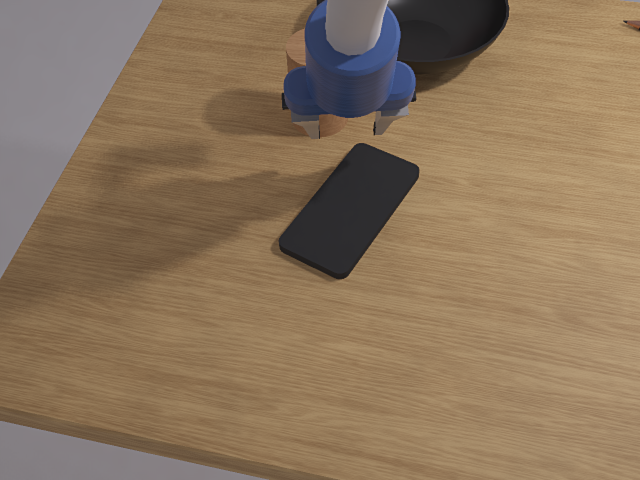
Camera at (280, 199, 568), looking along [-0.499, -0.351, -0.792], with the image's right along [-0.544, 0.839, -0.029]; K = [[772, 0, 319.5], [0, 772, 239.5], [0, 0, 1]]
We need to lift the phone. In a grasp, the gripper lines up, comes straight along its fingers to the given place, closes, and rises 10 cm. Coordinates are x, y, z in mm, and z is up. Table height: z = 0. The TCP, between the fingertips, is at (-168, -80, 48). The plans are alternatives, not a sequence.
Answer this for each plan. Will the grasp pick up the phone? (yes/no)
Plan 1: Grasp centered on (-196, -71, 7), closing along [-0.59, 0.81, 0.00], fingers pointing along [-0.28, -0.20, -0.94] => no
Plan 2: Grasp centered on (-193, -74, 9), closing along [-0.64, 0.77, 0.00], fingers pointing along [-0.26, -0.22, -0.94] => no
